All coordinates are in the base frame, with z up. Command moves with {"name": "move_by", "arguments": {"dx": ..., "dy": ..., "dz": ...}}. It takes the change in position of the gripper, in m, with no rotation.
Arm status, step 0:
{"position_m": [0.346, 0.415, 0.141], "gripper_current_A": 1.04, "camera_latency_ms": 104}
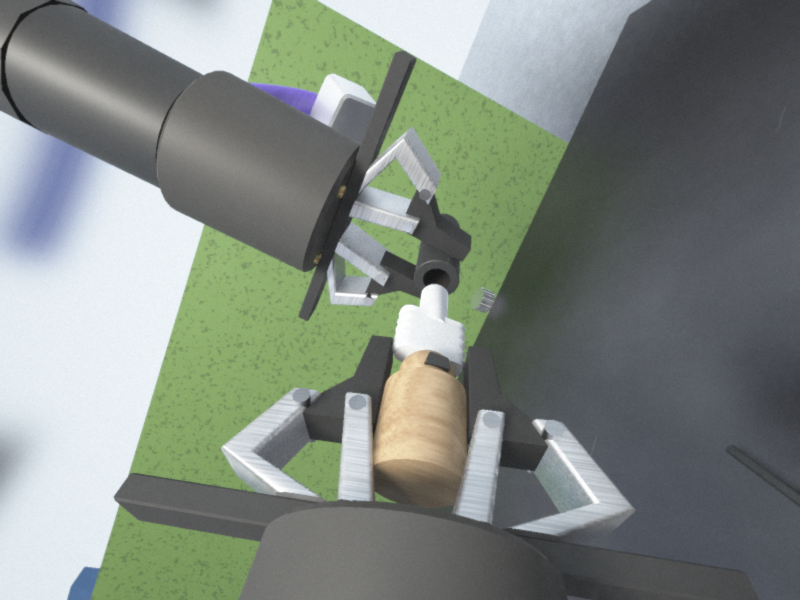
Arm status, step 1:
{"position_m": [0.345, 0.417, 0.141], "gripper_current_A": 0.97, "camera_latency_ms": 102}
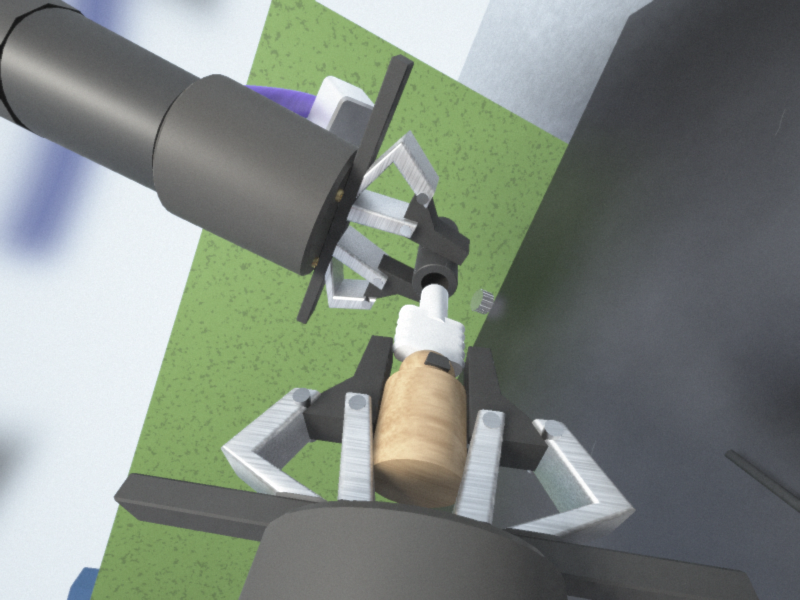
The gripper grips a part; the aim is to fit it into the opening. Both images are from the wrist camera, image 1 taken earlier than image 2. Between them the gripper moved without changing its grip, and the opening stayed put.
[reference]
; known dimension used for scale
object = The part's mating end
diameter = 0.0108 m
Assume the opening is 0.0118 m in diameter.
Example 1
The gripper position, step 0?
[0.346, 0.415, 0.141]
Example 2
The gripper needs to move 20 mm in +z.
{"name": "move_by", "arguments": {"dx": 0.000, "dy": 0.000, "dz": 0.020}}
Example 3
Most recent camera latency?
102 ms
